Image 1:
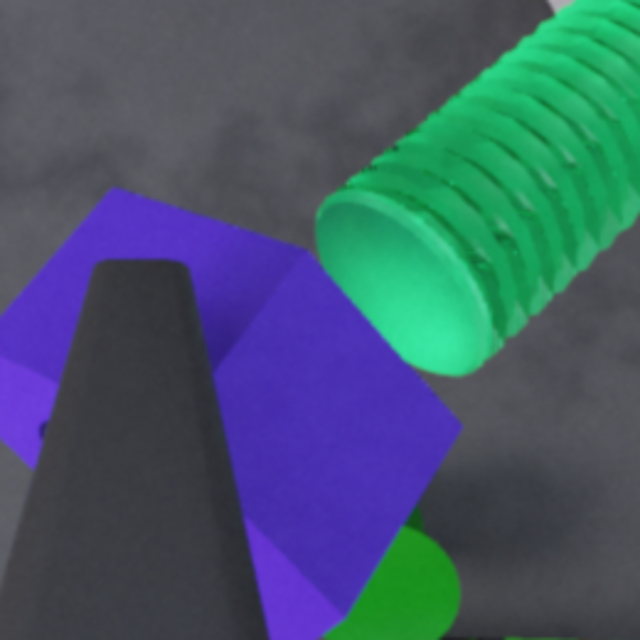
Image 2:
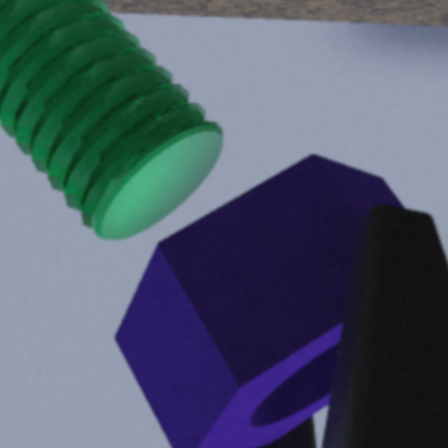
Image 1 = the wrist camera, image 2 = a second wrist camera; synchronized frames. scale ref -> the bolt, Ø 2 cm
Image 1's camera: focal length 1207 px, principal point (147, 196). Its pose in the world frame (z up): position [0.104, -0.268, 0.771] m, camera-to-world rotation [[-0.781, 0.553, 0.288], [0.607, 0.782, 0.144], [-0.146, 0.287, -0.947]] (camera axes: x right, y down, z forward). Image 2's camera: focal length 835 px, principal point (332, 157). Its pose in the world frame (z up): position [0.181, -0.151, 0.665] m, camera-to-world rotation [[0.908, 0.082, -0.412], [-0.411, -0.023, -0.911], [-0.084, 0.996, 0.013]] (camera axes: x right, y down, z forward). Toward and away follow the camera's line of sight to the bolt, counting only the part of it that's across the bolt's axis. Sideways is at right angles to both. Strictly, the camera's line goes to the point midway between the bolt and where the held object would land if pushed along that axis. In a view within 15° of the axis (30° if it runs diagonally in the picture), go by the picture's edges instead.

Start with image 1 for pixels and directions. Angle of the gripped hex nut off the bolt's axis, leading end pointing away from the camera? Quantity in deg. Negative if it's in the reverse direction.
+1
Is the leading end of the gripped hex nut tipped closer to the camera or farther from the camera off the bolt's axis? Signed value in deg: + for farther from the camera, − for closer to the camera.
+1
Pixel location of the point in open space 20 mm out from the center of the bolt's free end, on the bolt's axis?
(226, 433)
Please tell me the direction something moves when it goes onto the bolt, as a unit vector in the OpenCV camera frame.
[0.74, -0.55, 0.38]
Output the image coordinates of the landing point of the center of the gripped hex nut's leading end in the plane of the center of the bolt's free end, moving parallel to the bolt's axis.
(364, 258)
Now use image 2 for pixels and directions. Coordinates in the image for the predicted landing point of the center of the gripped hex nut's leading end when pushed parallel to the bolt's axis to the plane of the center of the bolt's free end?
(185, 178)
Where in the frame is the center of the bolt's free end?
(164, 186)
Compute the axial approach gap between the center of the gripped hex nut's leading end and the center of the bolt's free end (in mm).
12.6 mm
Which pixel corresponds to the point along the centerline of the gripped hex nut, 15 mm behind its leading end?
(319, 357)
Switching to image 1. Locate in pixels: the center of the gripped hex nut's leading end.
(262, 344)
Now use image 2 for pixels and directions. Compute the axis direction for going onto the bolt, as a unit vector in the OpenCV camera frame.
[-0.68, -0.69, 0.24]
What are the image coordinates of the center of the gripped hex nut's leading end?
(252, 252)
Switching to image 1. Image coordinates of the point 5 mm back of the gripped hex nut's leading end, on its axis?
(229, 389)
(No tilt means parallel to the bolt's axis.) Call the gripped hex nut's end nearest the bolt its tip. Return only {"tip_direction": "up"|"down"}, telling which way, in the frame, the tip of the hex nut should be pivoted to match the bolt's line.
{"tip_direction": "down"}
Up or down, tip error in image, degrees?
Up 12°
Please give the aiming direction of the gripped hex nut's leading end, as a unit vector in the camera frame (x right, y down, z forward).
[0.58, -0.69, 0.43]
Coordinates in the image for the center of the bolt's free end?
(392, 289)
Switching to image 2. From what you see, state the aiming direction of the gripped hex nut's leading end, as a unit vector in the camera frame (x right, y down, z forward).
[-0.54, -0.74, 0.40]
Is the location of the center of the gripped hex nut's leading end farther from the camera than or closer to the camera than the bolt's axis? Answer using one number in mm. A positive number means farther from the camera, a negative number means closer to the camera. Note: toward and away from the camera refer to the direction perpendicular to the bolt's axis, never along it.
+2.5
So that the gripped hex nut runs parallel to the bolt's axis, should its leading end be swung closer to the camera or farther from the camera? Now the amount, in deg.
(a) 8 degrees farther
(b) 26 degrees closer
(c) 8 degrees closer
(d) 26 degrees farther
c
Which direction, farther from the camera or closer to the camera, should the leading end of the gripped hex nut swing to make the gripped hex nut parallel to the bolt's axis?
closer
